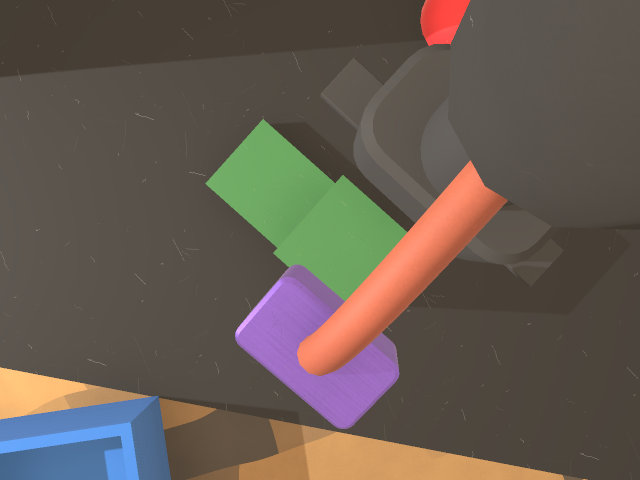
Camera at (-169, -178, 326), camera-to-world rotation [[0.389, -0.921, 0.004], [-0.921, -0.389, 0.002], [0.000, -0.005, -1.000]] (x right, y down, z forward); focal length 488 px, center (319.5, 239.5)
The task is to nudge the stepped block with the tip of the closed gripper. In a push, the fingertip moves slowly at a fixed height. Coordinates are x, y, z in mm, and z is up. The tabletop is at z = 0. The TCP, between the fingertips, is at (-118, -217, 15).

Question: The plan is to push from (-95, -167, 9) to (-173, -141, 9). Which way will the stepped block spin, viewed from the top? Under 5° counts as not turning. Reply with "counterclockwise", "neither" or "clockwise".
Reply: counterclockwise
